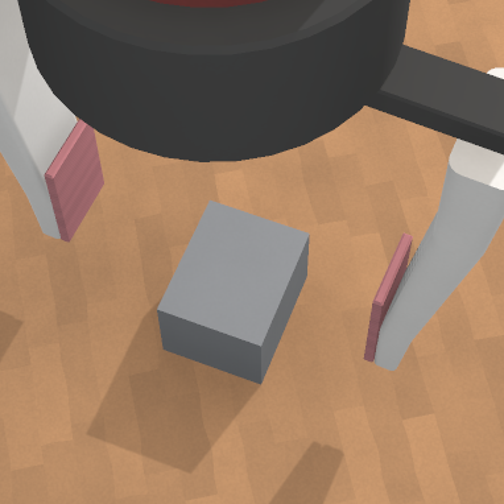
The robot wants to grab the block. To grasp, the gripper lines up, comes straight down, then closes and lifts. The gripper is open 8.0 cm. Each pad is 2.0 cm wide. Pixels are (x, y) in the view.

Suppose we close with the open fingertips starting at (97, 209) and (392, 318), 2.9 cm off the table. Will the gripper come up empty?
Yes.
